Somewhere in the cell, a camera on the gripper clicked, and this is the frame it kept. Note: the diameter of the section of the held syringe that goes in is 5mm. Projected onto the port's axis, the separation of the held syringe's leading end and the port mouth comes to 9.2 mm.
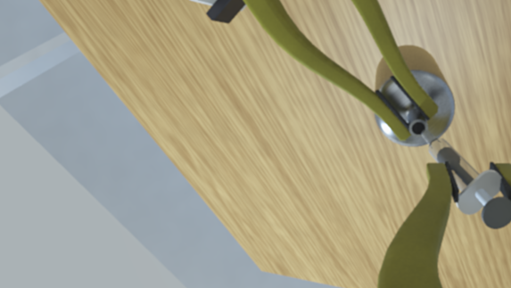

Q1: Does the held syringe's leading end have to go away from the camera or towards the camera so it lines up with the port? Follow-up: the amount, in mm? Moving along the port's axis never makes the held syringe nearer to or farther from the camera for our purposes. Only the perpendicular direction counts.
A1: 0.1 mm away
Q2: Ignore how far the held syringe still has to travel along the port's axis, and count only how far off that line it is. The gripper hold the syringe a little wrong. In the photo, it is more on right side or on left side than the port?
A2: Right side
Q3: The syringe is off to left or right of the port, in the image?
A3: Right
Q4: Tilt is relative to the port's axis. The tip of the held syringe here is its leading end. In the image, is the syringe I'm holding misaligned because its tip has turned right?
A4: No
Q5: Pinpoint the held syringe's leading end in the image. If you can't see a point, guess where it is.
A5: (425, 133)
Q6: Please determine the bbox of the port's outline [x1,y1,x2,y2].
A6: [411, 122, 425, 134]
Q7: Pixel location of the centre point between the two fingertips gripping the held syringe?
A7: (468, 167)
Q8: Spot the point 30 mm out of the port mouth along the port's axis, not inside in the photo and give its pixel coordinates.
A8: (423, 151)
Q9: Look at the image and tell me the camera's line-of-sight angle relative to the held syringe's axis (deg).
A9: 26
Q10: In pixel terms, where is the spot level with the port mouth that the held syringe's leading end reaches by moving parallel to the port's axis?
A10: (423, 127)
